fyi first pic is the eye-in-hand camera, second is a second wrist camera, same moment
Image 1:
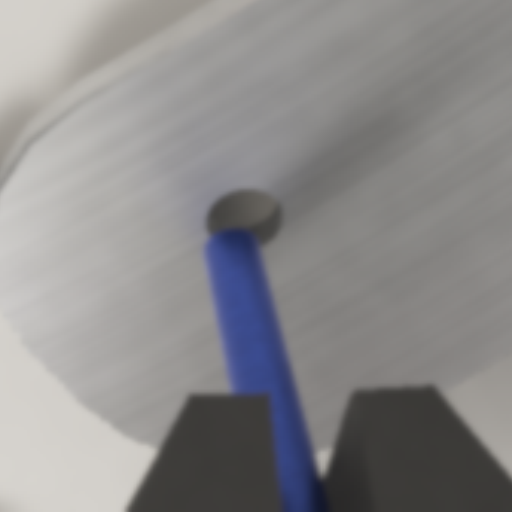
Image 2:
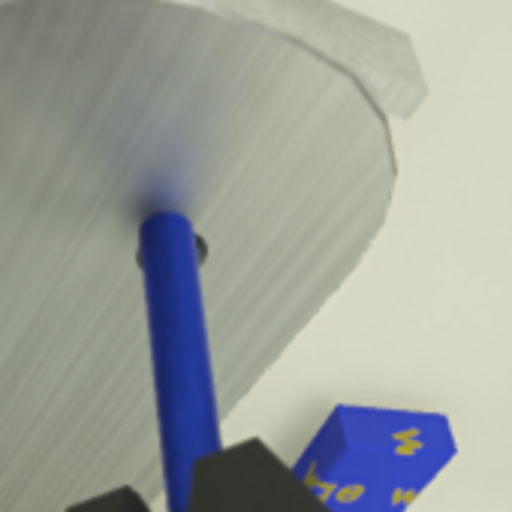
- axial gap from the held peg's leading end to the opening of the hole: 0.3 mm
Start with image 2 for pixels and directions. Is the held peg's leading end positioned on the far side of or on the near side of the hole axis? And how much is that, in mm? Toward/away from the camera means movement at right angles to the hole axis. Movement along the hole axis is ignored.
3.1 mm to the near side
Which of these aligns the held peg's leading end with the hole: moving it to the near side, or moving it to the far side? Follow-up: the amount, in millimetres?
3.1 mm to the far side
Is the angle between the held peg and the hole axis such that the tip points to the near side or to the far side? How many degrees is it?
1° to the near side
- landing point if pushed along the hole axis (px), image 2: [165, 230]
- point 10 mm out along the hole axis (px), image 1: [256, 288]
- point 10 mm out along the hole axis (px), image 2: [187, 345]
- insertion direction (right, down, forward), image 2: [-0.15, -0.86, 0.49]
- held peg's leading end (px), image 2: [166, 232]
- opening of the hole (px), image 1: [244, 220]
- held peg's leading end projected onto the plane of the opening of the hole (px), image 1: [231, 249]
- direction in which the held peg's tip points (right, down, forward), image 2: [-0.11, -0.87, 0.47]
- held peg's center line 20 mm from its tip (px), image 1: [266, 400]
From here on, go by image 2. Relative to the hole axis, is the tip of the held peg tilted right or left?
right
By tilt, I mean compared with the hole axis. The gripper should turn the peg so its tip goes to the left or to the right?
So the tip goes to the left.
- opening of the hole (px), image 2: [171, 254]
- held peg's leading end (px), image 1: [231, 251]
